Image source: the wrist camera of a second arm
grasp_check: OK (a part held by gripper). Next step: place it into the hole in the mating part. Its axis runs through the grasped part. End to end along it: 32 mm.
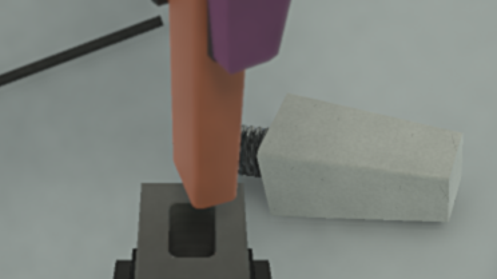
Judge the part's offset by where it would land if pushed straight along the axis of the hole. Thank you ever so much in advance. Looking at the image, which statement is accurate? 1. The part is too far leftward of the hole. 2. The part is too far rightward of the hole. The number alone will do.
2
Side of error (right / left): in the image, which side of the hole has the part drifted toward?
Right
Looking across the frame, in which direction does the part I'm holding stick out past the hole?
To the right.
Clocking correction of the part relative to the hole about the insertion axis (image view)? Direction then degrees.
CW 19 deg
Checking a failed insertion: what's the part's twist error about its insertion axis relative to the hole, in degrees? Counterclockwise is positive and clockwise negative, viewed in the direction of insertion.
19°
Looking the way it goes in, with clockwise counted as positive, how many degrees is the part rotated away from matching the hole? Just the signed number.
-19
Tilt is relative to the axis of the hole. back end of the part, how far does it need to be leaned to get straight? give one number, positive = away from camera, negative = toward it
+6°
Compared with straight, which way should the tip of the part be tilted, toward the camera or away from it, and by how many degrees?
Toward the camera, 6°
